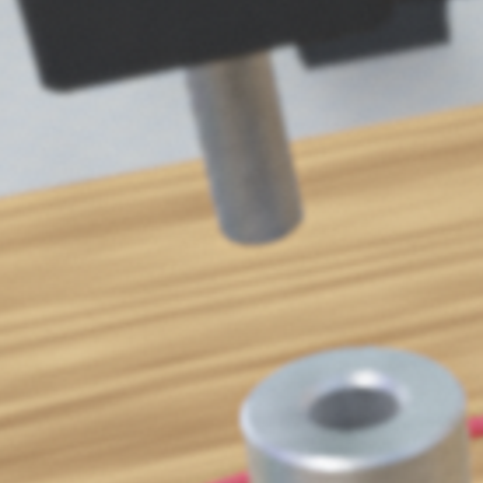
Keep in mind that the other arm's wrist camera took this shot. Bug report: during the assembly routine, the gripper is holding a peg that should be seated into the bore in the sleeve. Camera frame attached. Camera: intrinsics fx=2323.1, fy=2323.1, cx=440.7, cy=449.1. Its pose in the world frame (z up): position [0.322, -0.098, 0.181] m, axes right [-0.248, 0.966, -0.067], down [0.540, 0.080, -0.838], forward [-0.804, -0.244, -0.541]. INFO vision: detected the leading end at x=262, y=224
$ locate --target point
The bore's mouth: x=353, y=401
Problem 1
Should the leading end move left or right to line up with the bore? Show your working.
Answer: Leading end at x=262, y=224, bore at x=353, y=401
Gap along the axis ≈ 8.1 mm
Pushed straight in, it lands at x=275, y=326
Its miss has a component of 69.1 px left
Scale that way ≈ 14.46 px/mm
Offset = 69.1 / 14.46 = 4.8 mm
Answer: Right

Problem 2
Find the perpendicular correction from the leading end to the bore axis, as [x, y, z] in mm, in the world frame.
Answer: [9.0, 8.5, 0.0]

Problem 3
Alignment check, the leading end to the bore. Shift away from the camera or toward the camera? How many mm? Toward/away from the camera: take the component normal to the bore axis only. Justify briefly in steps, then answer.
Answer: Leading end at x=262, y=224, bore at x=353, y=401
Gap along the axis ≈ 8.1 mm
Pushed straight in, it lands at x=275, y=326
Its miss has a component of 83.4 px away from the camera
Scale that way ≈ 7.3 px/mm
Offset = 83.4 / 7.3 = 11.4 mm
Answer: Toward, 11.4 mm

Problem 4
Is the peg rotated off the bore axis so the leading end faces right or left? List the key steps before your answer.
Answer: Leading end at x=262, y=224
10 mm back along its center line: x=235, y=100
If it were straight, that would be at x=246, y=91
The difference has a component of 12.0 px left
At about 14.99 px/mm, that's 12.0 / 14.99 = 0.8 mm
Its tail end leans asin(0.8 / 10) = 5° that way, so its leading end points right
Answer: Right

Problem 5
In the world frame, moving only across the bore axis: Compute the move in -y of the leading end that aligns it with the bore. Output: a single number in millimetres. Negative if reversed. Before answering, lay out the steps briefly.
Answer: Move right ≈ 4.8 mm, along [-0.35, 0.94, 0.00]
Move away from the camera ≈ -11.4 mm, along [-0.94, -0.35, 0.00]
y: 4.8 × 0.94 + -11.4 × -0.35 = 8.5 mm
Answer: -8.5

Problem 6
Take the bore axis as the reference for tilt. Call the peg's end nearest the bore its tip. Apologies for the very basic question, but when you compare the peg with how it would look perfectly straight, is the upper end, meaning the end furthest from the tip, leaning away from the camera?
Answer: No

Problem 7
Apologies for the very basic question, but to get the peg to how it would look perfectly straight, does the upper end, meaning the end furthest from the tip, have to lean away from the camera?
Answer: Yes

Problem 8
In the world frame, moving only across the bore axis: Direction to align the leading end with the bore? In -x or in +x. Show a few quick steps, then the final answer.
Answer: Move right ≈ 4.8 mm, along [-0.35, 0.94, 0.00]
Move away from the camera ≈ -11.4 mm, along [-0.94, -0.35, 0.00]
x: 4.8 × -0.35 + -11.4 × -0.94 = 9.0 mm
Answer: +x
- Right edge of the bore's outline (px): x=399, y=396
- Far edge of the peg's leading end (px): x=260, y=201
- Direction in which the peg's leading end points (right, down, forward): [0.14, 0.76, 0.63]
